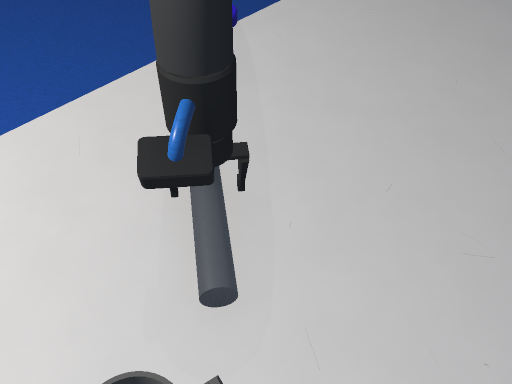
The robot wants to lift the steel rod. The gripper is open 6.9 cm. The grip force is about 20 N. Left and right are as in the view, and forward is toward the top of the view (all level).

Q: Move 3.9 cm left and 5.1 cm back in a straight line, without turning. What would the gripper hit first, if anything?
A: The steel rod
